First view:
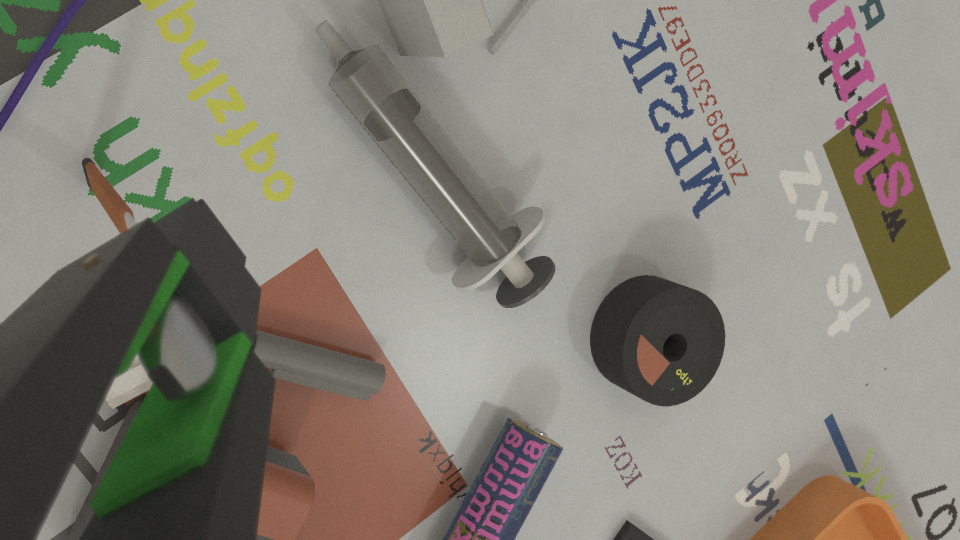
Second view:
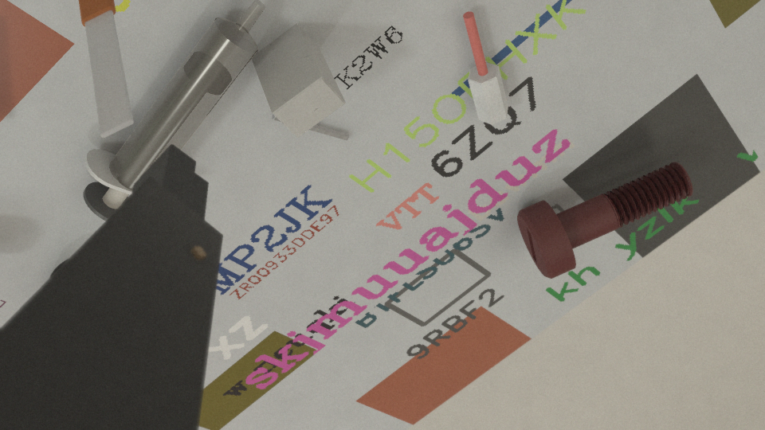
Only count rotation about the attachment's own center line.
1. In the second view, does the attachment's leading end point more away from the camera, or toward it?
away
